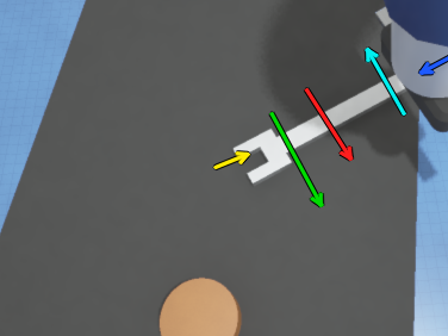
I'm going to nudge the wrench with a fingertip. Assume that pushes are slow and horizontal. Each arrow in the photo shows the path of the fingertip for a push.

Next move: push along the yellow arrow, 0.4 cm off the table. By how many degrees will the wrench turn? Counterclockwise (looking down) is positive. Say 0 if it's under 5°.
0
